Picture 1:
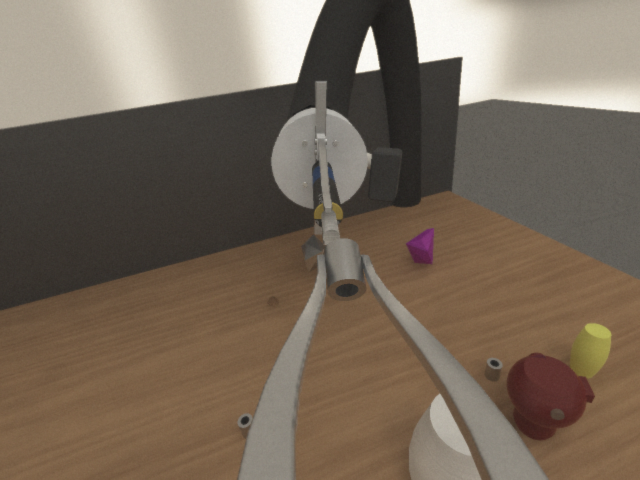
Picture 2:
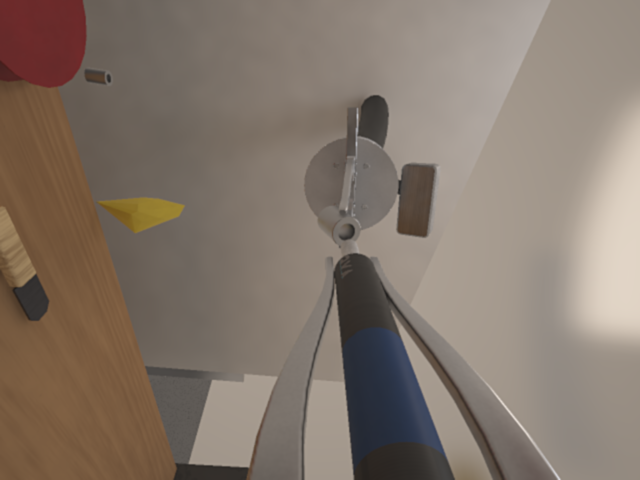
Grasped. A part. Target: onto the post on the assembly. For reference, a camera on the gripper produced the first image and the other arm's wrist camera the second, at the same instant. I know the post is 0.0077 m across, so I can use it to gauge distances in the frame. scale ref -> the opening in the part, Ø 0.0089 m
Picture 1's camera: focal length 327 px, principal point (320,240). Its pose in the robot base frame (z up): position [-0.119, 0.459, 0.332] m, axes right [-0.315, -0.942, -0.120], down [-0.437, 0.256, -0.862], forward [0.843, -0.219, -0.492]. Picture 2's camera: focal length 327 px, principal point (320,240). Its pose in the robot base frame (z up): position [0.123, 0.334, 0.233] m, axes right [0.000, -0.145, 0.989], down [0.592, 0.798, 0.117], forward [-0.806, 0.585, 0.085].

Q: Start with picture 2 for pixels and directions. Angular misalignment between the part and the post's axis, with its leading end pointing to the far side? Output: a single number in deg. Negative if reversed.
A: +7.1

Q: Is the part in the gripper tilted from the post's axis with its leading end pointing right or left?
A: right

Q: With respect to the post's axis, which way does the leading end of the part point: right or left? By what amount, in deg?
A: 18.9 degrees right

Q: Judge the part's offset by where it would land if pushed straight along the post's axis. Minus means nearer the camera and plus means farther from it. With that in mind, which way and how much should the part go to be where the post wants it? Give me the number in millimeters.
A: +3 mm

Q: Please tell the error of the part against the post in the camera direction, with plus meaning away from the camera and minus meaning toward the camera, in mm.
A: -3 mm
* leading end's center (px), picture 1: (341,249)
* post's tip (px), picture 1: (331,237)
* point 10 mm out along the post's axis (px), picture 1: (333,247)
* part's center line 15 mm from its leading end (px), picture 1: (345,278)
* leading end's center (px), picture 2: (346,232)
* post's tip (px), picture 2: (348,247)
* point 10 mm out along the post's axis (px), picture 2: (347,240)
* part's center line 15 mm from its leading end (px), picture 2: (334,222)
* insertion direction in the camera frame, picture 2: [0.00, 0.34, -0.94]
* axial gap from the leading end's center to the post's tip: 1.2 cm
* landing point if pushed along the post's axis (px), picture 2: (348,240)
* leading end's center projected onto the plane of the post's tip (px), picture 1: (339,237)
